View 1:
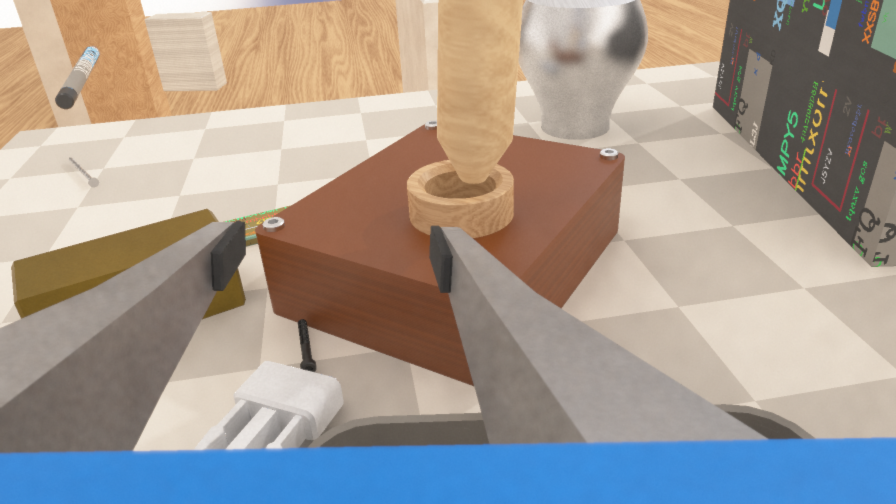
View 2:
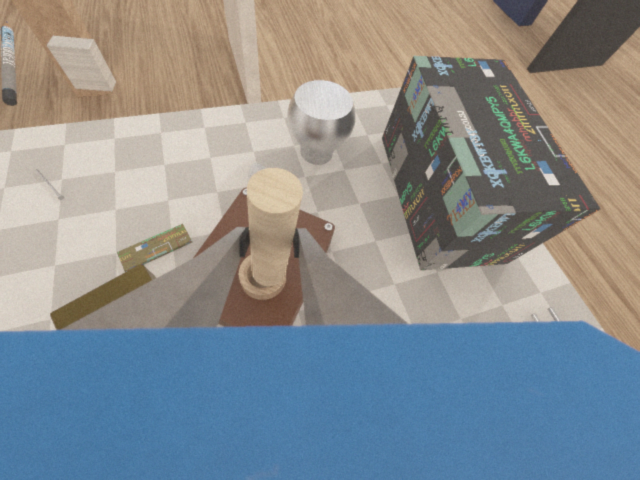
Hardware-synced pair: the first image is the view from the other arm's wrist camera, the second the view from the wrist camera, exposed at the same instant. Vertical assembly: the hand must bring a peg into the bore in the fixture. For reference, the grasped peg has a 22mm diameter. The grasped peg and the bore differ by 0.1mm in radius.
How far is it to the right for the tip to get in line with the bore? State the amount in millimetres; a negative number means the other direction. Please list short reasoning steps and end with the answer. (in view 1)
Tip at [473, 177], bore at [460, 179]
Gap along the axis ≈ 2.7 mm
Pushed straight in, it lands at [473, 186]
Its miss has a component of 12.9 px to the right
Scale that way ≈ 3.28 px/mm
Offset = 12.9 / 3.28 = 3.9 mm
So: -3.9
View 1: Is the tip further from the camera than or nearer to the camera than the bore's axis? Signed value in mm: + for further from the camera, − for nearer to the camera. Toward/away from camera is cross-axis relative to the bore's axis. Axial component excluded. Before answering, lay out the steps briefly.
View 1: tip at [473, 177], bore at [460, 179]
View 2: tip at [268, 277], bore at [262, 272]
Let g be the gap along the axis, d the offset away from view 1's camera, and s the offset to the right in view 1
s ≈ 3.9 mm
In view 1 it looks 0.3 mm out along the axis: 0.91 g + 0.42 d = 0.3
In view 2 it looks -4.1 mm out along the axis: 0.37 g + 0.92 d - 0.1 s = -4.1
Solving: g = 2.7 mm, d = -5.1 mm
So: -5.1
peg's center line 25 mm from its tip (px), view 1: [476, 96]
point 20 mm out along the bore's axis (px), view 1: [457, 117]
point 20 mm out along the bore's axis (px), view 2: [260, 260]
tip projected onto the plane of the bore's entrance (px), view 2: [268, 278]
